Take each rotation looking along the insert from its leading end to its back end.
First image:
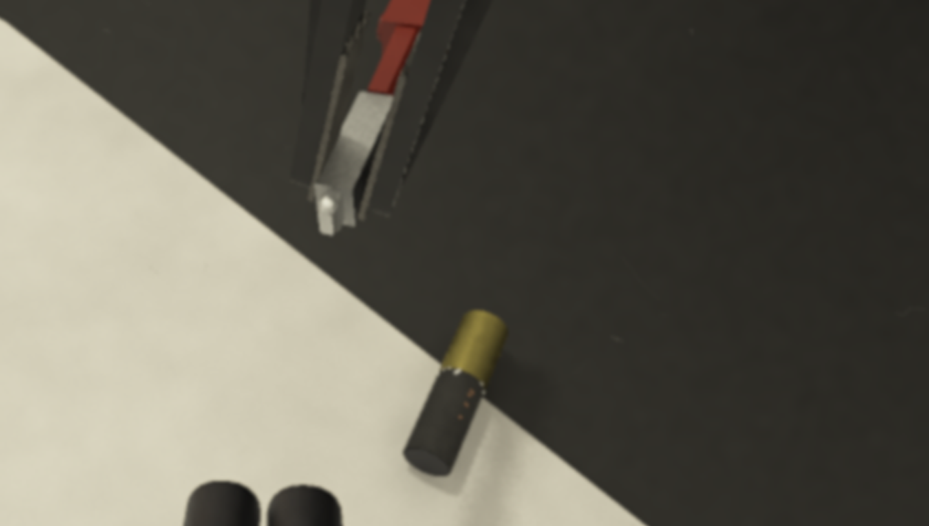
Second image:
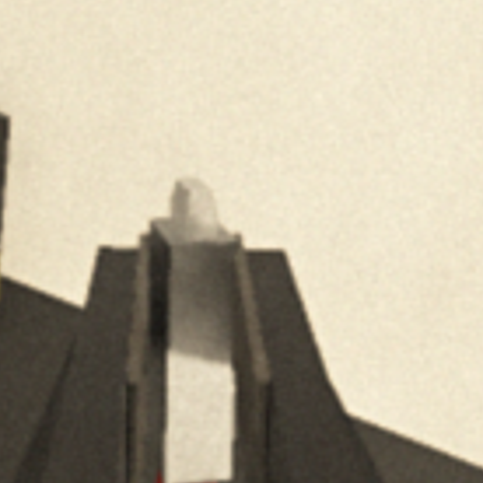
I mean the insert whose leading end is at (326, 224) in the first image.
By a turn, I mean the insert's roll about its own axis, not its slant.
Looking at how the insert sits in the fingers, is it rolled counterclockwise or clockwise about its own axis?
Counterclockwise

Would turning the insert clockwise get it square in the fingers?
Yes
